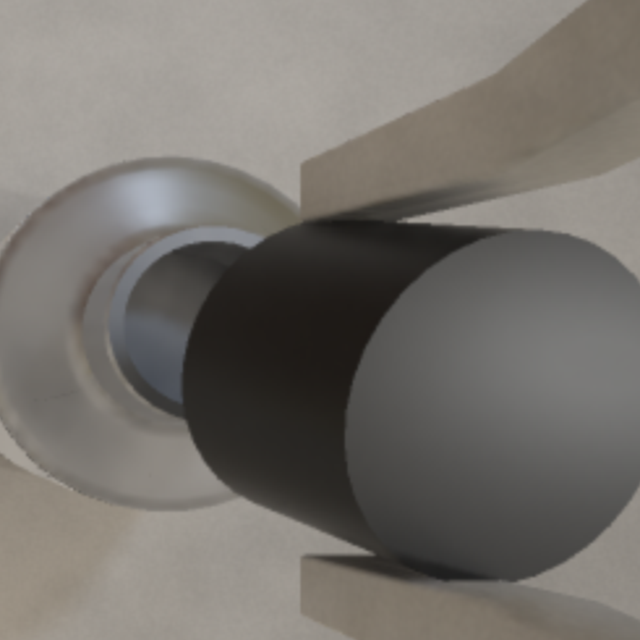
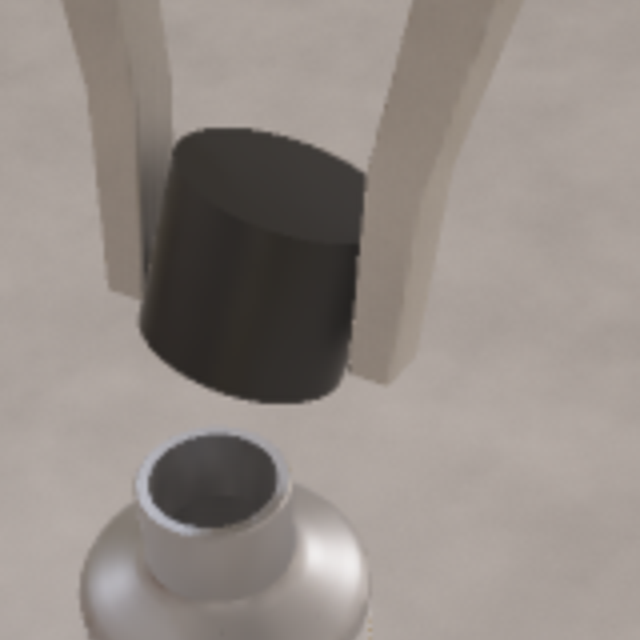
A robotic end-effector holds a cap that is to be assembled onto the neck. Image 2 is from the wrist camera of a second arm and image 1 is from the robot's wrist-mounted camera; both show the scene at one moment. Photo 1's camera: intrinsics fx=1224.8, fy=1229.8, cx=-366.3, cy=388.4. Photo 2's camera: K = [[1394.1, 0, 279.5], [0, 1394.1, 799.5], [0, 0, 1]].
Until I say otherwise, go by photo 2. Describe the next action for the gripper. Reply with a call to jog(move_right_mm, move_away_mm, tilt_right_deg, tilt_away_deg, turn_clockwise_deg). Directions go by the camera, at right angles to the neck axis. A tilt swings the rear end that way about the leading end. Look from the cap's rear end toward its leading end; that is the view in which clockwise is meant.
jog(-7.2, 1.2, -19, -9, 0)
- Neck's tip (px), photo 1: (211,324)
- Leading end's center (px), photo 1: (317,368)
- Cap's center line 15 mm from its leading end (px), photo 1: (418,391)
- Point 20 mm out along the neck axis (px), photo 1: (259,315)
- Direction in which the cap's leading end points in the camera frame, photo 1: [-0.14, -0.17, 0.97]
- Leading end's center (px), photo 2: (242,343)
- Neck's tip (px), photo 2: (212,480)
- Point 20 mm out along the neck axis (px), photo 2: (202,391)
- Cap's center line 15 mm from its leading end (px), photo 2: (266,255)
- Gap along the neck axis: 29.6 mm
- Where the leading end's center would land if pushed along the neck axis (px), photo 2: (254,480)
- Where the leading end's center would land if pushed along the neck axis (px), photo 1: (235,372)
